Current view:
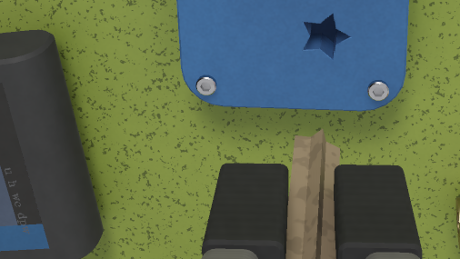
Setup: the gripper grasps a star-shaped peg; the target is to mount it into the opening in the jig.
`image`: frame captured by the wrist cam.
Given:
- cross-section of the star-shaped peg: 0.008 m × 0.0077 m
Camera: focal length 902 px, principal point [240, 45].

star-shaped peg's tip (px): [315, 146]
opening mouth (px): [324, 36]
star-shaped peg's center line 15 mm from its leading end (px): [311, 202]
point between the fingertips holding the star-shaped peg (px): [311, 188]
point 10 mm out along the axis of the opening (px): [321, 56]
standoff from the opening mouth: 34.8 mm
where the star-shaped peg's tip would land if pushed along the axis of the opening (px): [324, 62]
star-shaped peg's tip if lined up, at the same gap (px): [314, 116]
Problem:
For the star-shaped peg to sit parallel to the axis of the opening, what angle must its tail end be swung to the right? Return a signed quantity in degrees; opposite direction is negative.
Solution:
-2
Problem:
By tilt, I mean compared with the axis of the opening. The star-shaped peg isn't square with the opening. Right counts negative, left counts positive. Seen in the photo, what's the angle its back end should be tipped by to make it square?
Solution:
2°
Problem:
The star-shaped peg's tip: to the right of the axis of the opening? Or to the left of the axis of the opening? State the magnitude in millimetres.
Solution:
right, 0.7 mm
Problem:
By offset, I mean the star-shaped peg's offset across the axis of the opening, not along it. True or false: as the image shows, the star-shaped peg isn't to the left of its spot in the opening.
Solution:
True
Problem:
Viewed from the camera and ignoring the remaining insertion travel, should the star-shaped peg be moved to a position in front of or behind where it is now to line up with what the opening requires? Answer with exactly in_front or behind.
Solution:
in_front
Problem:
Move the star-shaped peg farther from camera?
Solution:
No
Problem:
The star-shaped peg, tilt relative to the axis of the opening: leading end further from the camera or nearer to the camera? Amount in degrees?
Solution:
nearer, 6°
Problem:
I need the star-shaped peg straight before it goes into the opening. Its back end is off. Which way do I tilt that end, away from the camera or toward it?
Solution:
Toward the camera.
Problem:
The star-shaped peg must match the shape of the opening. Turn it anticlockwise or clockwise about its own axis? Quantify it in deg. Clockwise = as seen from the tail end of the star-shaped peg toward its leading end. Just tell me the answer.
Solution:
0°
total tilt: 6°
